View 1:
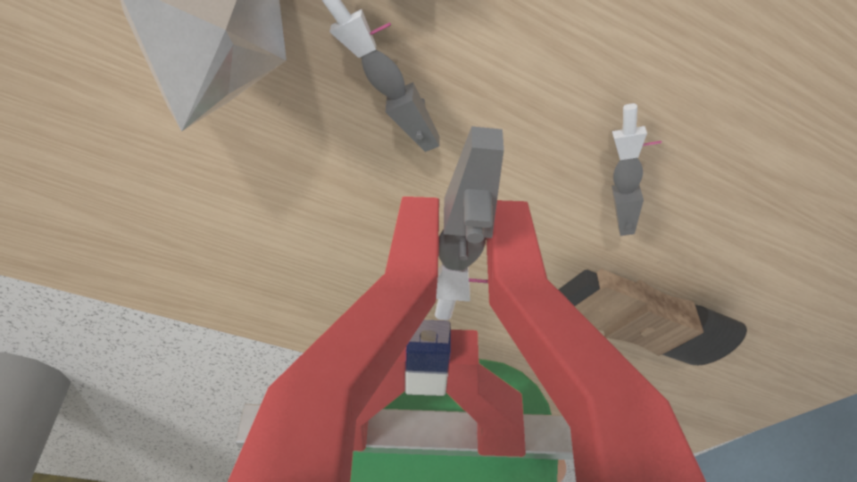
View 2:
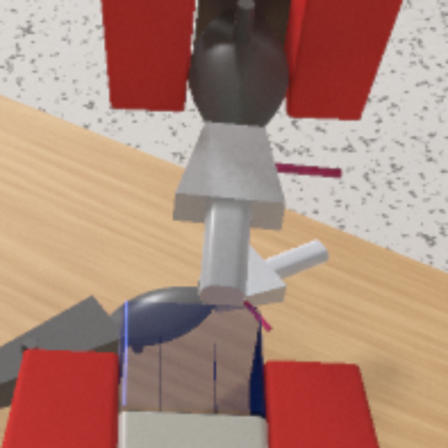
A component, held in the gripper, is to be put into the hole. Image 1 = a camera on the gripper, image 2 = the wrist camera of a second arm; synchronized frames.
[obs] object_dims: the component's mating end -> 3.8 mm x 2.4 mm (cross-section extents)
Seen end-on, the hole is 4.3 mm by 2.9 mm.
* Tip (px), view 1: (443, 315)
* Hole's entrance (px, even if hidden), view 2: (187, 341)
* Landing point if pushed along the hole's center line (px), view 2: (224, 358)
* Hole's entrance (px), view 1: (428, 335)
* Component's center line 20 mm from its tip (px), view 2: (234, 130)

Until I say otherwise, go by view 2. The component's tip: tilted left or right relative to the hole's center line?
Left

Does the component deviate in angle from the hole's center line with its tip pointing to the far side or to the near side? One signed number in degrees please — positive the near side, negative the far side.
-1

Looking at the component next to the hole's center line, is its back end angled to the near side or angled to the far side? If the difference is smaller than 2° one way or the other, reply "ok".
ok
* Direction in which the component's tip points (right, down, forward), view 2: [-0.10, 0.81, -0.58]
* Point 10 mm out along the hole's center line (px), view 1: (430, 313)
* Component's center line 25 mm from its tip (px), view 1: (458, 253)
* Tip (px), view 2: (222, 296)
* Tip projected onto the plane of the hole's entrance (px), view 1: (441, 329)
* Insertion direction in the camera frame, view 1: [-0.03, 0.62, 0.79]
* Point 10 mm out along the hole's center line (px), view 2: (186, 251)

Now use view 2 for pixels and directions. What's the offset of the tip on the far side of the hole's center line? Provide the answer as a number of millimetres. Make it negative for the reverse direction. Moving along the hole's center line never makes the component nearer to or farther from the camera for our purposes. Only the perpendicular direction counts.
2

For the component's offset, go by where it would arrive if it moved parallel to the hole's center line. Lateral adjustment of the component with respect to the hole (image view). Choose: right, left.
Left
